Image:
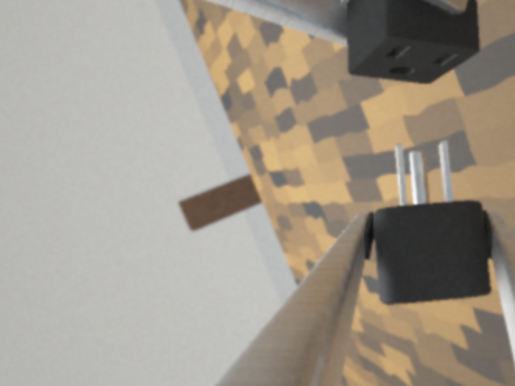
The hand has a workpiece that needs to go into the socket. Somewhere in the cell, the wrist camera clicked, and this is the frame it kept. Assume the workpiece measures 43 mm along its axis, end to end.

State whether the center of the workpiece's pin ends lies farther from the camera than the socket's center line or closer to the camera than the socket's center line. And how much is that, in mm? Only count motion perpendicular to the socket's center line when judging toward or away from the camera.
29.7 mm farther
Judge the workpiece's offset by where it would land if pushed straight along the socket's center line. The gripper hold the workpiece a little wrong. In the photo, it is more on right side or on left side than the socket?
Right side
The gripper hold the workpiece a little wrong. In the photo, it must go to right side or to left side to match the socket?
Left side
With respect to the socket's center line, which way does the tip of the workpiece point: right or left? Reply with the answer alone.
Left
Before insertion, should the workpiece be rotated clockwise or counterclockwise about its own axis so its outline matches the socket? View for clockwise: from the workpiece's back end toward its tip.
Clockwise
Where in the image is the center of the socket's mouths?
[411, 63]
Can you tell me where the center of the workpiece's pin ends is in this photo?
[419, 147]
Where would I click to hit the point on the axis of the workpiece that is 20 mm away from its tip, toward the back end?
[425, 215]
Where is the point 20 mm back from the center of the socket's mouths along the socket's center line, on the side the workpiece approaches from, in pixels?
[414, 142]
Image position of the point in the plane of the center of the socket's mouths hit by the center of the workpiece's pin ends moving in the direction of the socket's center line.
[417, 99]
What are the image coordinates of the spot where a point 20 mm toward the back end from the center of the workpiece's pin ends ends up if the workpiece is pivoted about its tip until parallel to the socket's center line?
[422, 215]
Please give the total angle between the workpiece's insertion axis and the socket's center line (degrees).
3
